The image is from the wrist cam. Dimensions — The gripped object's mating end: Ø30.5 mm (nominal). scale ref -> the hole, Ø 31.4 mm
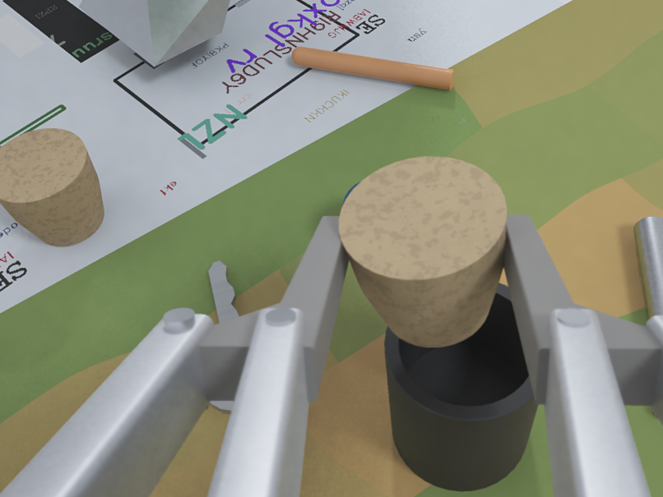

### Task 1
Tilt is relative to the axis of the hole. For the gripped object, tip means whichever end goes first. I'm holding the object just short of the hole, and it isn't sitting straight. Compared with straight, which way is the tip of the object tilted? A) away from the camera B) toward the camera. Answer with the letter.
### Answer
B
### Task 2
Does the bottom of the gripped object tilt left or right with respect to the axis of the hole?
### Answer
right
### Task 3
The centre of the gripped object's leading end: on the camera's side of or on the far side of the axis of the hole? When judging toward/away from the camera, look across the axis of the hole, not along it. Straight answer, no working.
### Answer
far side
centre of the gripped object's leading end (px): x=435, y=302
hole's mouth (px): x=466, y=343
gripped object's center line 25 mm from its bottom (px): x=423, y=225
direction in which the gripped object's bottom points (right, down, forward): [0.17, 0.63, 0.76]
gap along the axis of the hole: 11.5 mm
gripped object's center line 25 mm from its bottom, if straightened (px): x=437, y=232
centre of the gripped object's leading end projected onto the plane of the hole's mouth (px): x=435, y=328
